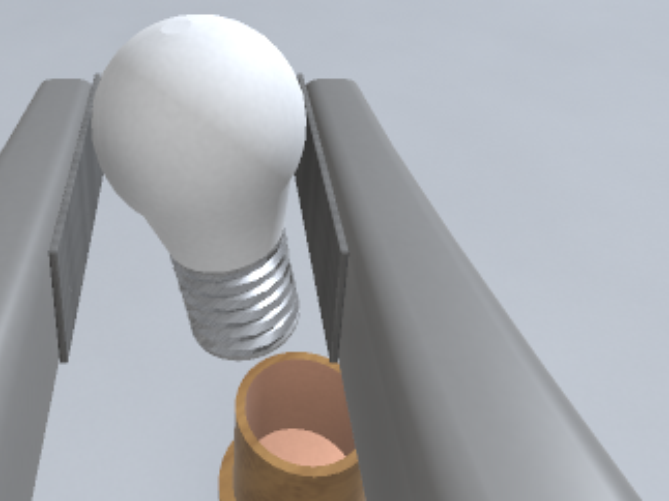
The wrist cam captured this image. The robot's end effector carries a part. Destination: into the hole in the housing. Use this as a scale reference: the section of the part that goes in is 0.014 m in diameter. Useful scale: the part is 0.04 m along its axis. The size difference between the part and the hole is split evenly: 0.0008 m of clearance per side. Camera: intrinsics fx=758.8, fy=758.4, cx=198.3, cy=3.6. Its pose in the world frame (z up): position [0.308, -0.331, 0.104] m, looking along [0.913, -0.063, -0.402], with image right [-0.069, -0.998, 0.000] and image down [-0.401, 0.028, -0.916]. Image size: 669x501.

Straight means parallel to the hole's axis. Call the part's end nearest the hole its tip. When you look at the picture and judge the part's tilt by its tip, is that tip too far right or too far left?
The tip is too far right.
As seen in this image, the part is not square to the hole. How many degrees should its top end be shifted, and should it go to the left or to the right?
11 degrees, to the right
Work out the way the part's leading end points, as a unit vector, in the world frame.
[-0.02, -0.20, -0.98]
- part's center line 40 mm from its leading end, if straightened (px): [255, 24]
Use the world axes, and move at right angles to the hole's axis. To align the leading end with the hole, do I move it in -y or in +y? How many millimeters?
-y, 7.9 mm
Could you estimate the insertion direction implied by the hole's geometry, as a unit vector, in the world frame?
[0.00, 0.00, -1.00]
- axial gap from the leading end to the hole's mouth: 14.6 mm
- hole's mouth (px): [304, 408]
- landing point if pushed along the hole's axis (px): [242, 400]
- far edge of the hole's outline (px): [305, 359]
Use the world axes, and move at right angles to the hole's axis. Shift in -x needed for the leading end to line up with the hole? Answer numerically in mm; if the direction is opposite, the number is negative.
1.8
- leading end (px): [245, 317]
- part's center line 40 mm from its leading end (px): [177, 30]
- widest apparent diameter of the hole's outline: 124 px
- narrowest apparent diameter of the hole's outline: 103 px
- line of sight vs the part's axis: 45°
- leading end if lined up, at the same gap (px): [311, 325]
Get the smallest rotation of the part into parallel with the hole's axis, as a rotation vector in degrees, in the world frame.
[11, -1, 0]
